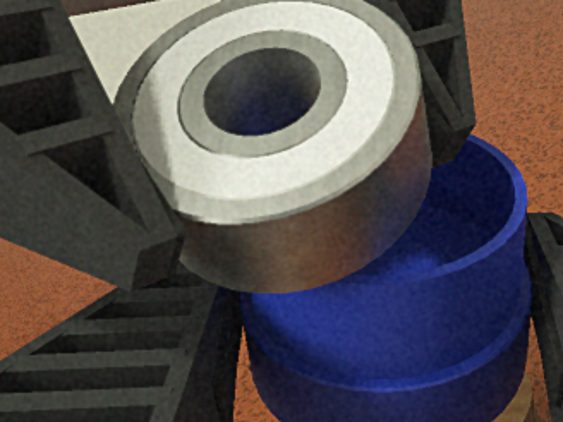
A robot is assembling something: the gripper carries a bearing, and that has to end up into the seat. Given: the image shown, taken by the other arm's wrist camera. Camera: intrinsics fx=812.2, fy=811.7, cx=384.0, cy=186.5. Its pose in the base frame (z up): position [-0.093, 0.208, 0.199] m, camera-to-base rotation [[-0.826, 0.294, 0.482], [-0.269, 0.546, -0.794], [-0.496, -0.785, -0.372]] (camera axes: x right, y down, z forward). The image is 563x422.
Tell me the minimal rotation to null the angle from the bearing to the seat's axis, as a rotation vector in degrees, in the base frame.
[18, -1, 10]
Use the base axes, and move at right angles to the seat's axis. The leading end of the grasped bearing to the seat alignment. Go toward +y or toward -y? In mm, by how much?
6.7 mm -y
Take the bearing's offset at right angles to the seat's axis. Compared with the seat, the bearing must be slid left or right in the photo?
Right
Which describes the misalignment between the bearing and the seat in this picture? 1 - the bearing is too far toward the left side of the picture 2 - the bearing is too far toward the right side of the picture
1
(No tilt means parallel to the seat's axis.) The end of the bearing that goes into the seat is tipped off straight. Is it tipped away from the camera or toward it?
away
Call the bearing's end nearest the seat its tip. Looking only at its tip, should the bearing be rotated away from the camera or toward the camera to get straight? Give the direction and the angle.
Toward the camera, 19°
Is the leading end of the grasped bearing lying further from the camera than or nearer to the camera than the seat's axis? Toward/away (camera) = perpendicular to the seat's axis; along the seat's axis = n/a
nearer
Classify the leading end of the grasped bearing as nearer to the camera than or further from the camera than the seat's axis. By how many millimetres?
3.5 mm nearer
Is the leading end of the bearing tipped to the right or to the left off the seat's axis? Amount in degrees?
8° right
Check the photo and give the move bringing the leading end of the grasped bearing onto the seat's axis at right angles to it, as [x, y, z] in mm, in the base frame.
[-6.7, -6.7, -3.7]
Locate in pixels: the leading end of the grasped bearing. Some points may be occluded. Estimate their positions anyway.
(291, 169)
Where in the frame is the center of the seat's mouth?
(381, 189)
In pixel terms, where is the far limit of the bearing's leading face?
(282, 71)
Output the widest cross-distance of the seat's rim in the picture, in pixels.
266
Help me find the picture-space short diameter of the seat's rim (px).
150
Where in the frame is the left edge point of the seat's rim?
(249, 199)
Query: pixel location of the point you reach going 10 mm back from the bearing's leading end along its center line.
(267, 104)
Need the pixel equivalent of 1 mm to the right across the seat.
9.0
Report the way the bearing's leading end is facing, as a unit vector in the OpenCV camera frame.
[0.13, 0.59, 0.79]
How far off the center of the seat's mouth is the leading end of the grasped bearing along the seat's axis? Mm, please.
5.7 mm
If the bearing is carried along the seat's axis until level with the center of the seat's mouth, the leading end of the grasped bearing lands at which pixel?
(296, 214)
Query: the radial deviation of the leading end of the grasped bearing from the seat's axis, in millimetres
10.1
